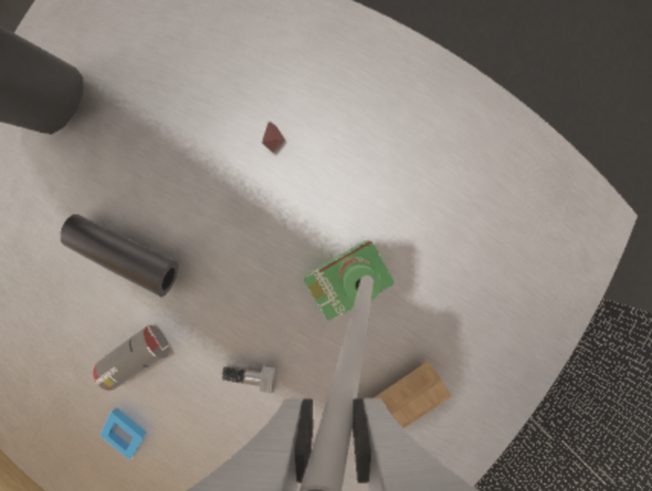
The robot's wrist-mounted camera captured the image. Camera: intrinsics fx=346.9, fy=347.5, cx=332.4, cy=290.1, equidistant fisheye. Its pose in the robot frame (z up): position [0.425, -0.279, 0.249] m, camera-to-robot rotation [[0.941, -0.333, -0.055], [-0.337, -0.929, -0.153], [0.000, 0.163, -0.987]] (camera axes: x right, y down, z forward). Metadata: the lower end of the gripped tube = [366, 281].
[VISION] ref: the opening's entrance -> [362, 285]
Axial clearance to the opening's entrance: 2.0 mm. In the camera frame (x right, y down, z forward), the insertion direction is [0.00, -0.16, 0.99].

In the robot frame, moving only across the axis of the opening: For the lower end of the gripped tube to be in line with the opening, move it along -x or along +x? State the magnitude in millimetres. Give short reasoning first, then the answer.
Move right ≈ -2.2 mm, along [0.94, -0.34, 0.00]
Move down in the image ≈ 2.5 mm, along [-0.34, -0.94, 0.00]
x: -2.2 × 0.94 + 2.5 × -0.34 = -2.9 mm
Answer: -x, 2.9 mm
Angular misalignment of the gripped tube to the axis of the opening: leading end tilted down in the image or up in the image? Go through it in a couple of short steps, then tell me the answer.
Leading end at [366, 281]
50 mm back along its center line: [360, 313]
If it were straight, that would be at [379, 299]
The difference has a component of 13.7 px down in the image
At about 2.59 px/mm, that's 13.7 / 2.59 = 5.3 mm
Its rear end leans asin(5.3 / 50) = 6° that way, so its leading end points up in the image
Answer: Up
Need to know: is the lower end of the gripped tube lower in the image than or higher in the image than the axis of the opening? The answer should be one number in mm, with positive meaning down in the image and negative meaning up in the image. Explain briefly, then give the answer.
Leading end at [366, 281], opening at [362, 285]
Gap along the axis ≈ 2.0 mm
Pushed straight in, it lands at [366, 281]
Its miss has a component of 4.7 px up in the image
Scale that way ≈ 1.89 px/mm
Offset = 4.7 / 1.89 = 2.5 mm
Answer: -2.5
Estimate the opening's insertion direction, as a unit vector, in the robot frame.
[0.00, 0.00, -1.00]
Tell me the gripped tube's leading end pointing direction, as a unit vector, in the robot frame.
[0.17, 0.05, -0.98]
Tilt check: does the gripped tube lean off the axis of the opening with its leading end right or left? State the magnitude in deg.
Right, 8°
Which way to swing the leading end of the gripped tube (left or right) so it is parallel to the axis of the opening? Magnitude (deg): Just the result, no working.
Left, 8°
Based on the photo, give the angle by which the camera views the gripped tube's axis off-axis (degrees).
14°
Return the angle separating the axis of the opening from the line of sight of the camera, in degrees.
10°
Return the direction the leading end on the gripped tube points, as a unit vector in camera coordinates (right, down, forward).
[0.14, -0.27, 0.95]
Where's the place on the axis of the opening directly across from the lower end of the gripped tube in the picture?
[362, 286]
